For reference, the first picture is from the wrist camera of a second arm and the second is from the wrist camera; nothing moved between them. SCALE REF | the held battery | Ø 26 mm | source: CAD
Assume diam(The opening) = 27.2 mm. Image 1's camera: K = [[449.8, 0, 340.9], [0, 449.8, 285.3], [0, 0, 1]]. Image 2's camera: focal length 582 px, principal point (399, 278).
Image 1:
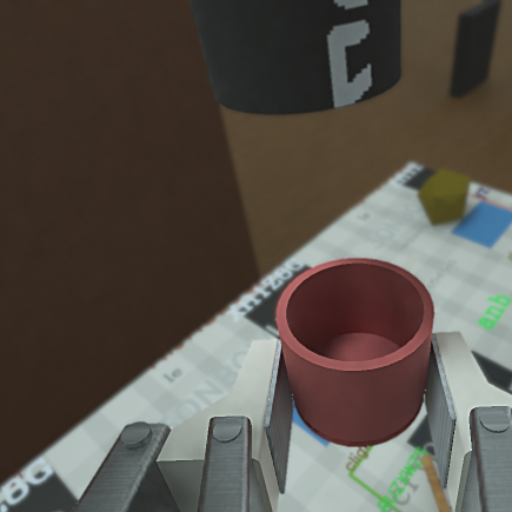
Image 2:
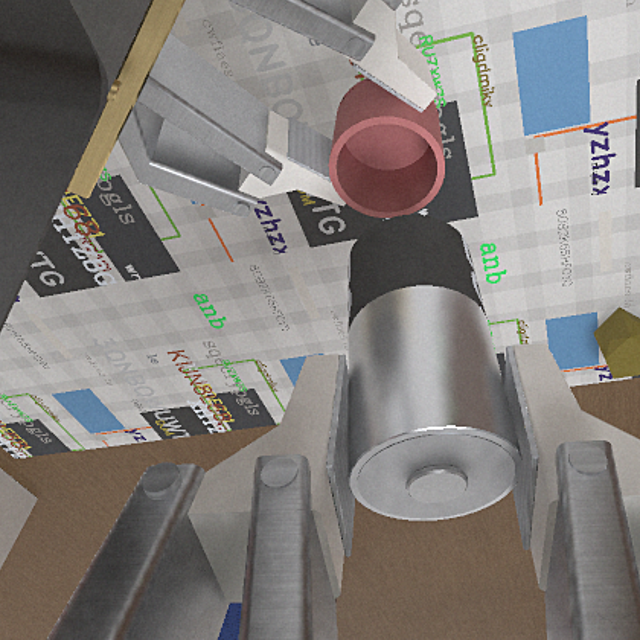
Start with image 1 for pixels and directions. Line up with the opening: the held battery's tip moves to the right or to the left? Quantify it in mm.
Right, 5.0 mm
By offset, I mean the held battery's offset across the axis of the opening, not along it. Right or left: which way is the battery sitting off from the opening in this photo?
left
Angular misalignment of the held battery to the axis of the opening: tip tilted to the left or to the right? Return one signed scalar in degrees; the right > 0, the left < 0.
2
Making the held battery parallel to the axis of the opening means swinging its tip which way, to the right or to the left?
Left
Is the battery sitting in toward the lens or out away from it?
out
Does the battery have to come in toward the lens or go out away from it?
in
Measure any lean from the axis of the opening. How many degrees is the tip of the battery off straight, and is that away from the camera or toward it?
3°, toward the camera
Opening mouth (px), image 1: (354, 306)
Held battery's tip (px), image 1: (308, 83)
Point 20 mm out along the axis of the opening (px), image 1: (350, 222)
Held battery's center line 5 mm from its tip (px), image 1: (303, 44)
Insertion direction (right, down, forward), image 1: [0.05, 0.74, 0.67]
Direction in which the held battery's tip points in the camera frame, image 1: [0.09, 0.77, 0.64]
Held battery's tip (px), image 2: (409, 263)
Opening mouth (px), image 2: (387, 170)
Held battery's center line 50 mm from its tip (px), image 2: (436, 480)
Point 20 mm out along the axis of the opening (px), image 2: (386, 213)
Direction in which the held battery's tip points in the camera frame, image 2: [-0.07, -0.66, 0.75]
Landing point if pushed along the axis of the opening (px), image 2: (405, 162)
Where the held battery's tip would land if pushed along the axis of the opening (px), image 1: (329, 299)
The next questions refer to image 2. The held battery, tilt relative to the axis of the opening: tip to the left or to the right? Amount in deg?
Left, 3°
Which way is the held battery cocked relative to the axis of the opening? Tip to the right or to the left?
Left
